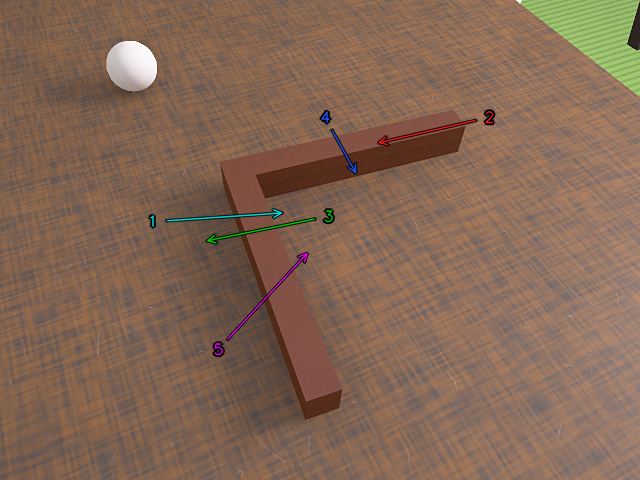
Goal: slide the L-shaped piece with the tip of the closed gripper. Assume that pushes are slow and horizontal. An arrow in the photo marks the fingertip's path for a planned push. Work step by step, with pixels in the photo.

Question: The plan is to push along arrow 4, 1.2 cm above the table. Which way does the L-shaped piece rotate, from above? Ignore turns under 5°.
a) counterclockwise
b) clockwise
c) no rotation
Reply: Center of mass: (317, 210)
Path: (332, 130) to (355, 172)
Looking along the push, its line passes 3.5 cm left of the center of mass.
Pushing on the left turns it clockwise.
Answer: b
